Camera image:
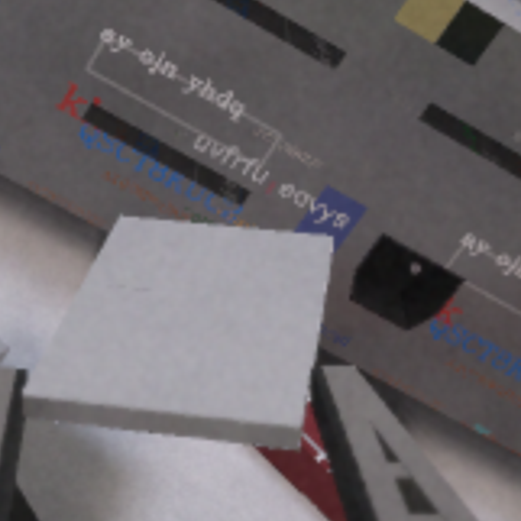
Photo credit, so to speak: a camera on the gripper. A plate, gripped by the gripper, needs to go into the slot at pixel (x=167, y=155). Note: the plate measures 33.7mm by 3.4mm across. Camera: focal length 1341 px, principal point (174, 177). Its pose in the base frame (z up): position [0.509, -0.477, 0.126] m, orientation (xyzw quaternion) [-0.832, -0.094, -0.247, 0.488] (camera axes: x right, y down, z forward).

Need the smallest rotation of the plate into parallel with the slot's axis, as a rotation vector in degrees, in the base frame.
[0, 0, 8]
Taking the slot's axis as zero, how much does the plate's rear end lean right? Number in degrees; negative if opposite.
-7
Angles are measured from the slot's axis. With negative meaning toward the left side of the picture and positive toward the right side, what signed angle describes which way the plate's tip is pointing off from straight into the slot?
+7°
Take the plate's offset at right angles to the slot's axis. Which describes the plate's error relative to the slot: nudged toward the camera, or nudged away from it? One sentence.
It's nudged toward the camera.
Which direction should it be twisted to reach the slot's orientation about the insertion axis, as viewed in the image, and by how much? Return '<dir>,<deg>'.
clockwise,29
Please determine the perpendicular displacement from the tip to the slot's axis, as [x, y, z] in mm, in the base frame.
[-7.5, 1.3, -10.5]
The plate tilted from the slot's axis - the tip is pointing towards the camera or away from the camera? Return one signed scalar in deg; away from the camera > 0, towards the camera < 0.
4
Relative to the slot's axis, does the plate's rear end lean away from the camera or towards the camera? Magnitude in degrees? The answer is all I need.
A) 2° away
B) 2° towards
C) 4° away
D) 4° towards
D
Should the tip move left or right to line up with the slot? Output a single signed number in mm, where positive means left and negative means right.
11
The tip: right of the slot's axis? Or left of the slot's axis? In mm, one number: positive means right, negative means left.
11
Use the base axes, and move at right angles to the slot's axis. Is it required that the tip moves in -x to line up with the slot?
Yes
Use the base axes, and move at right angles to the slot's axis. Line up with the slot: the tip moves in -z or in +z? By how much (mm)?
10 mm -z
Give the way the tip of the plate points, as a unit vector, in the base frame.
[0.30, 0.95, -0.01]
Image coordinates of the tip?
(225, 235)
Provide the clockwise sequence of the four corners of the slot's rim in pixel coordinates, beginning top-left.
(91, 102), (251, 191), (240, 207), (81, 119)
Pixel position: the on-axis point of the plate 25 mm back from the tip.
(199, 306)
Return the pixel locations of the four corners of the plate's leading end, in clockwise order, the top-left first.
(120, 215), (333, 235), (332, 255), (120, 234)
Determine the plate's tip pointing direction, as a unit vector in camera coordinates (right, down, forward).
[0.18, -0.36, 0.92]
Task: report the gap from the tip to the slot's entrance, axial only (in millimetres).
40
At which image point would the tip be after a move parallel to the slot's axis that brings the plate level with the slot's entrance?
(231, 132)
